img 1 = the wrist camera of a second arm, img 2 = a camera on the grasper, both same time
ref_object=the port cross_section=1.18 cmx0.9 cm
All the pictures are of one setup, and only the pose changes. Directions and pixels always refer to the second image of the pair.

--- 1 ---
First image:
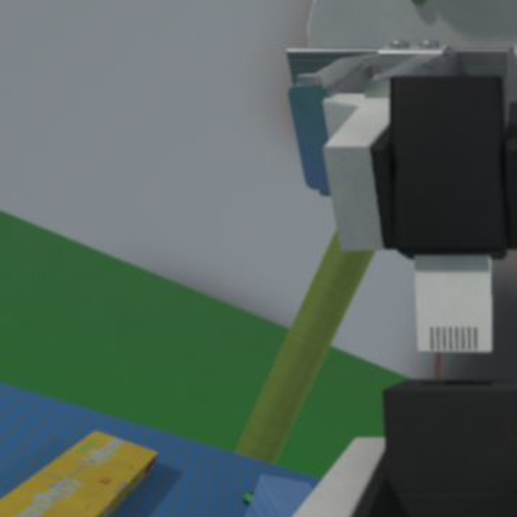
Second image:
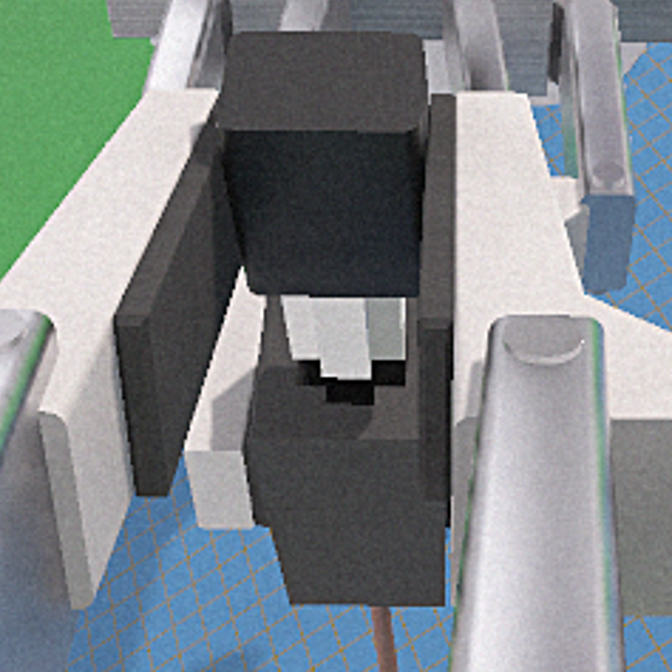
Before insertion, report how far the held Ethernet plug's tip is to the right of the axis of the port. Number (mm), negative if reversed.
0.0
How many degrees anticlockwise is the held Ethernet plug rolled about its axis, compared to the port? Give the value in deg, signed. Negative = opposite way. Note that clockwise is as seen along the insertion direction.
0
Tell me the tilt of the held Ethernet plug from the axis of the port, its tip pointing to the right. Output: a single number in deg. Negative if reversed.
0
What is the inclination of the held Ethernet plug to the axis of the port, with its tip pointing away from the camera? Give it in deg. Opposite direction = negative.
0
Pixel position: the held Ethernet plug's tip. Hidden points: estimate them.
(349,334)
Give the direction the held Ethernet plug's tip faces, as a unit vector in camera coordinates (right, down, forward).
[0.00, 0.62, 0.79]

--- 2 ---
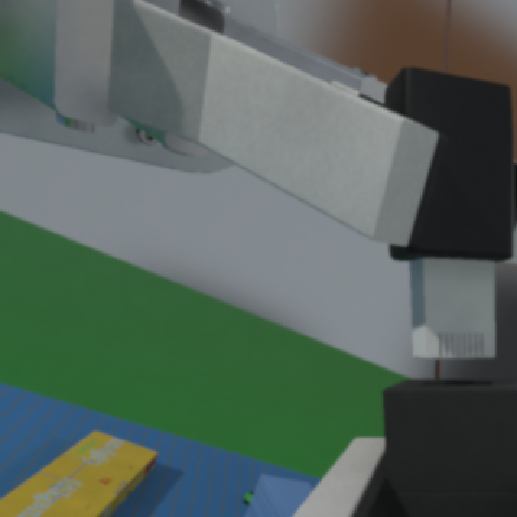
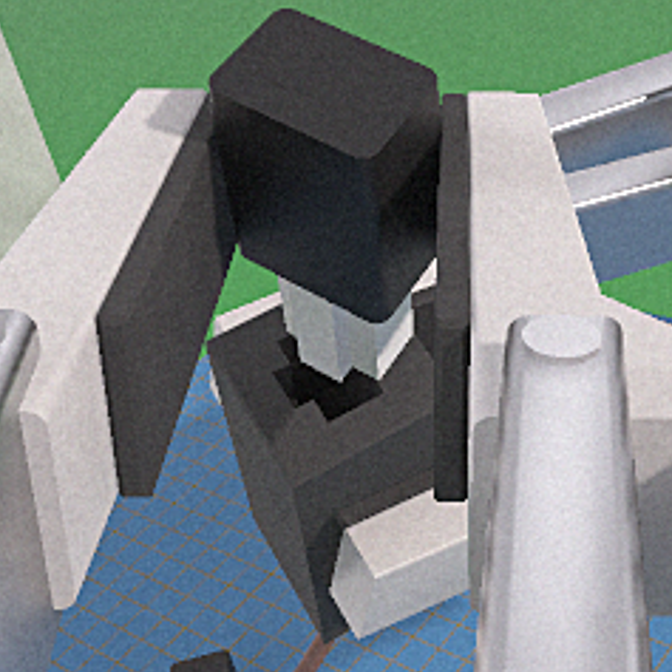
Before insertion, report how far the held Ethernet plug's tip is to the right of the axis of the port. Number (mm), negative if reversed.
2.6
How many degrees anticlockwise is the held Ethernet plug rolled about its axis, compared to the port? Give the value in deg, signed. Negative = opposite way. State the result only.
27
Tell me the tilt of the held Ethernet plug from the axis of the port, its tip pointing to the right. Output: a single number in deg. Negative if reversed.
0
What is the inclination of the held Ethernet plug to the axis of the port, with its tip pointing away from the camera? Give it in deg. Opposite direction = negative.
0
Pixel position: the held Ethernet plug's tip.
(349,334)
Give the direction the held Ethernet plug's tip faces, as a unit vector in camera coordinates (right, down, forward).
[0.00, 0.62, 0.79]
